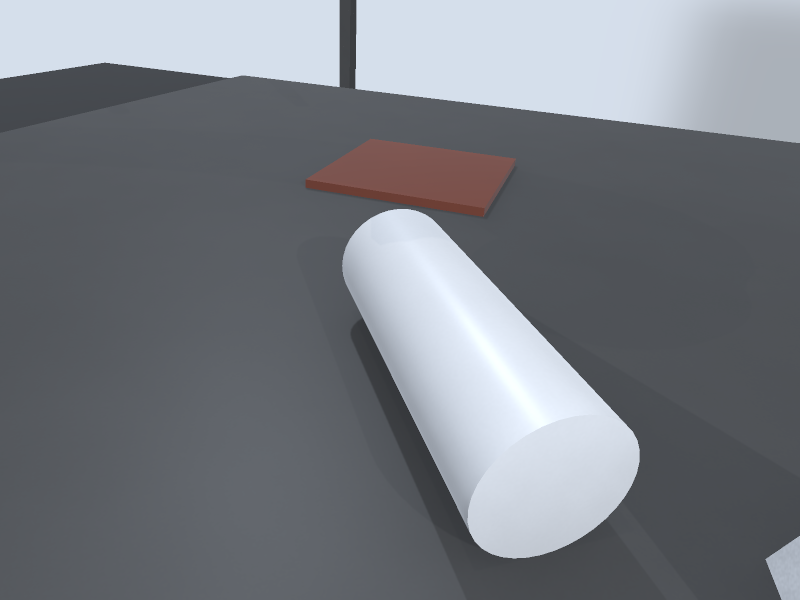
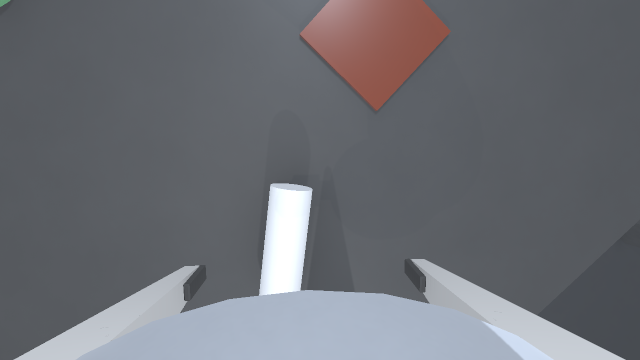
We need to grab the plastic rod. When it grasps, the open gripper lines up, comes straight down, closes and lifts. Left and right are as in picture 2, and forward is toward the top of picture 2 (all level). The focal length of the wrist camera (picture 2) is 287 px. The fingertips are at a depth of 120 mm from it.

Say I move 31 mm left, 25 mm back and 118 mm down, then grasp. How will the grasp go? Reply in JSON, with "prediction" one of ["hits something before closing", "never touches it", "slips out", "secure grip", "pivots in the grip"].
{"prediction": "secure grip"}
